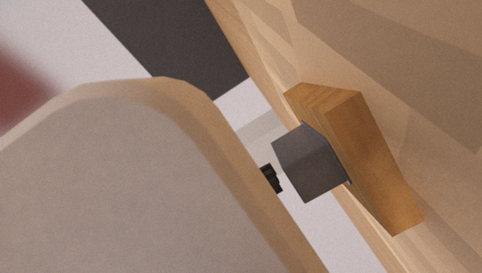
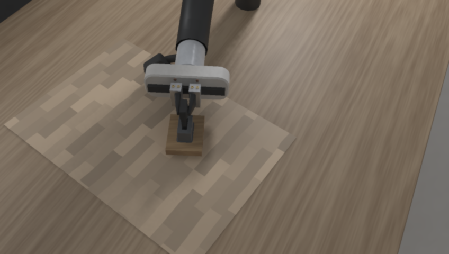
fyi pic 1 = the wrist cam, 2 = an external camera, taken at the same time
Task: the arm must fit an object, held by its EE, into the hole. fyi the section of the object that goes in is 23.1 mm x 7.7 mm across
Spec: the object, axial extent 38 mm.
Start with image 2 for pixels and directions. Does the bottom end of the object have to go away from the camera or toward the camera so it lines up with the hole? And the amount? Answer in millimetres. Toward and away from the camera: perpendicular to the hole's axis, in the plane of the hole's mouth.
0.3 mm toward
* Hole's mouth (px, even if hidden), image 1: [285, 169]
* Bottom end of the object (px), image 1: [276, 175]
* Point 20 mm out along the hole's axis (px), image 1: [252, 188]
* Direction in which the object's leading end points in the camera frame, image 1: [0.85, -0.51, -0.14]
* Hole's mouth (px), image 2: [184, 123]
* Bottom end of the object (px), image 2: [184, 121]
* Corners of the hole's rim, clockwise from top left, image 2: [183, 117], [188, 117], [186, 129], [181, 129]
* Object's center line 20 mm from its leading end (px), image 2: [184, 113]
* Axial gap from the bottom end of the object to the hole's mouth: 5.6 mm
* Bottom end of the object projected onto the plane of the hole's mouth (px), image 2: [184, 123]
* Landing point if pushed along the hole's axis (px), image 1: [285, 170]
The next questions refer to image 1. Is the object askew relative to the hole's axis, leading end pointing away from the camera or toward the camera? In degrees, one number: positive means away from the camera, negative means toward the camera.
0
